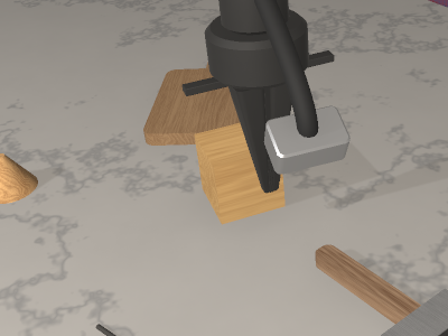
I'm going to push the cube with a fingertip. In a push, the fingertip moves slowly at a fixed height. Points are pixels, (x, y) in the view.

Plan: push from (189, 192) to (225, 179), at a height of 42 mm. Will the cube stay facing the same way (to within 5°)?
No
